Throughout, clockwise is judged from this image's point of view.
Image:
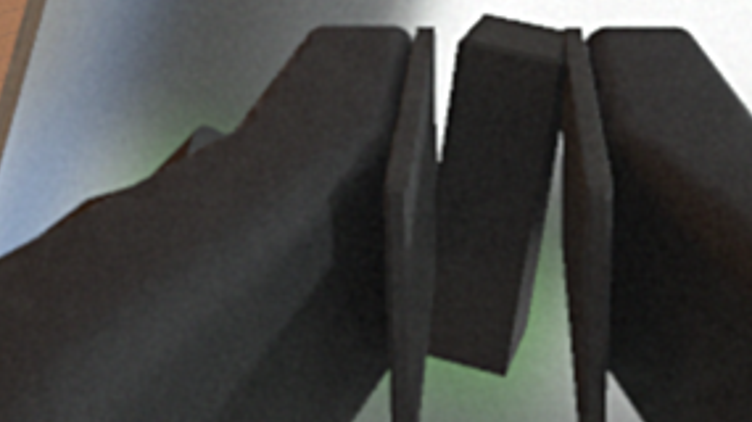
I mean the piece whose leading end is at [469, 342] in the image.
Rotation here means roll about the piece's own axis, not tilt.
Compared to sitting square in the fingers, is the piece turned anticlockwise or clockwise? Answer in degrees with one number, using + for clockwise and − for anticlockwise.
13
